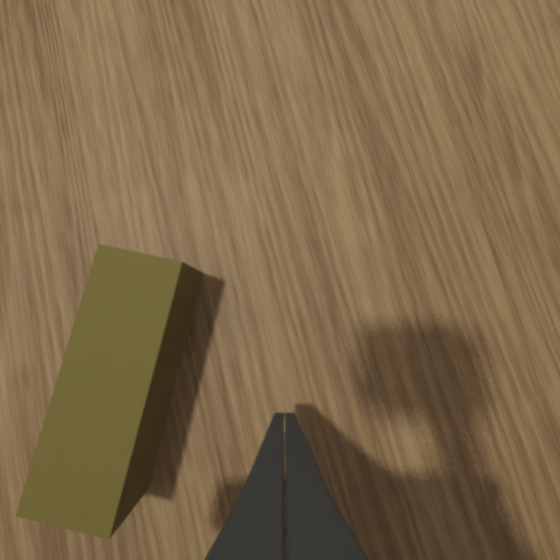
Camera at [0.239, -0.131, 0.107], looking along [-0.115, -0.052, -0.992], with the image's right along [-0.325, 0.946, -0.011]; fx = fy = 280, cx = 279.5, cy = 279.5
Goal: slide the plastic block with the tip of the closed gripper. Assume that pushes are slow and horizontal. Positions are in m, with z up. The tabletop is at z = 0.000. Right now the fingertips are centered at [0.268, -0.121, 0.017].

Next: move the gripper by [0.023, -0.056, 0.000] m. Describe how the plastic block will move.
It slides, and turns clockwise by about 30° (seen from above).

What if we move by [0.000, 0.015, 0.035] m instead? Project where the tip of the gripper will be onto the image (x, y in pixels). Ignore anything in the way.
[366, 518]

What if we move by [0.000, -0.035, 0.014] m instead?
[159, 389]
